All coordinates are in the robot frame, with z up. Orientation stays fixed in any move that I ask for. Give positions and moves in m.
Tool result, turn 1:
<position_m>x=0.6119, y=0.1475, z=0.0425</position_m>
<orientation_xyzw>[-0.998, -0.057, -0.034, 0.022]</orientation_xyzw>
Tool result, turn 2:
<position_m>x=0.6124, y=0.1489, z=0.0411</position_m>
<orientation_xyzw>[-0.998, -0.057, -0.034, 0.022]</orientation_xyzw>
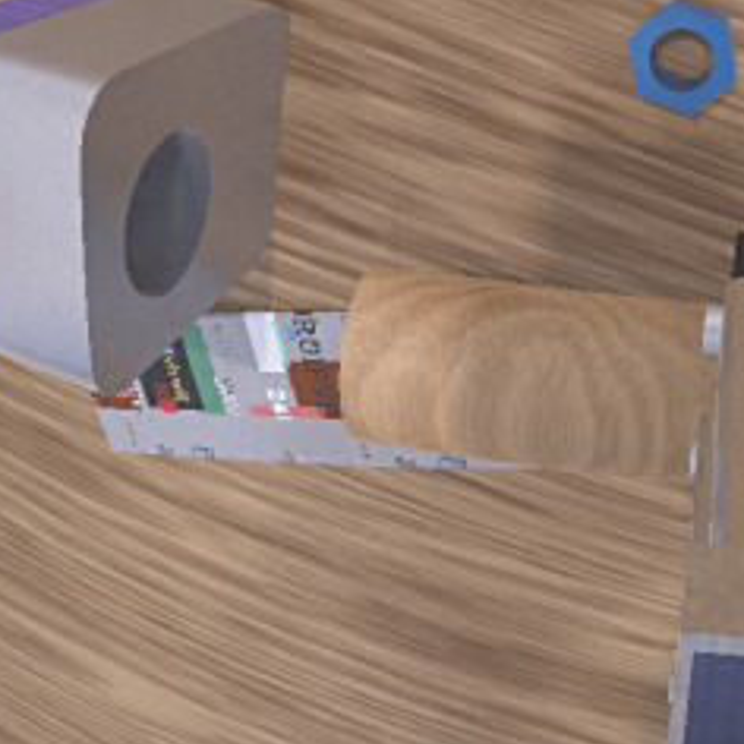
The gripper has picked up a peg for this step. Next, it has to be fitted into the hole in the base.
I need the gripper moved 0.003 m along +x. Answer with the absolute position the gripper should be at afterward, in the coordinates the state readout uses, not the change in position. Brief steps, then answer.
Now at x=0.6124, y=0.1489, z=0.0411
Move by x=0.0030, y=0.0000, z=0.0000
x: 0.6124 + 0.0030 = 0.6154
y: 0.1489 + 0.0000 = 0.1489
z: 0.0411 + 0.0000 = 0.0411
Answer: x=0.6154, y=0.1489, z=0.0411

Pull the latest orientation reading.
[-0.998, -0.057, -0.034, 0.022]
